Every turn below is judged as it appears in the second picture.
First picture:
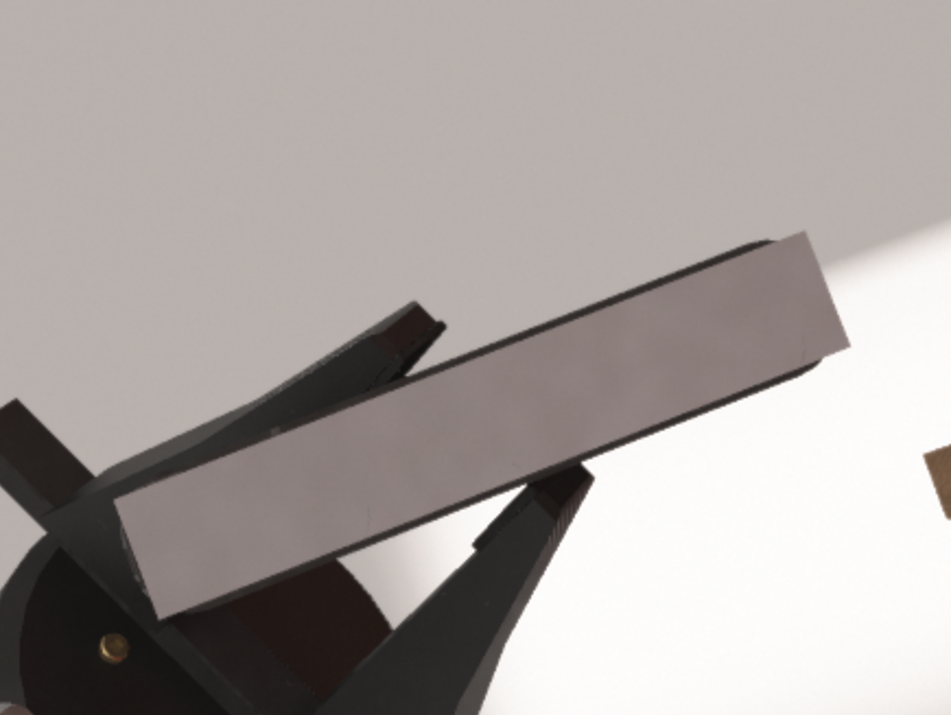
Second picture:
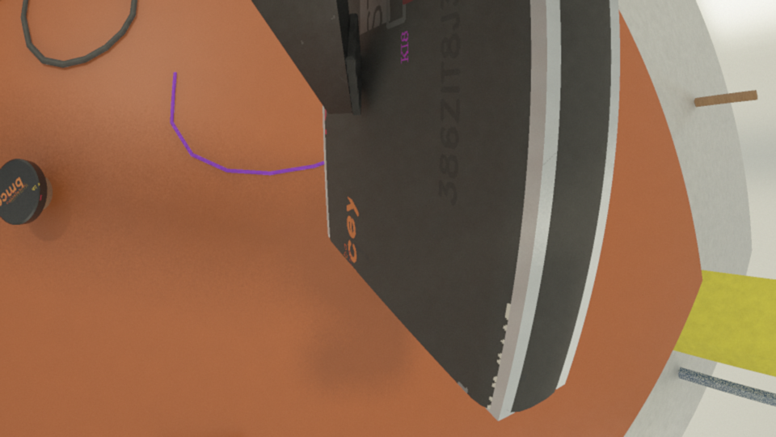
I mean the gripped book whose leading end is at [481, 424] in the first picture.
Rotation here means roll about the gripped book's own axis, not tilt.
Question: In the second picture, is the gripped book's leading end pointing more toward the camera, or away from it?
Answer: away
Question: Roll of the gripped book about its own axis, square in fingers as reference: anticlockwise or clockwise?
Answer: anticlockwise
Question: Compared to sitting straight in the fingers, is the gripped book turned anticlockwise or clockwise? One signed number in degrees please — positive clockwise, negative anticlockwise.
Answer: -24.2
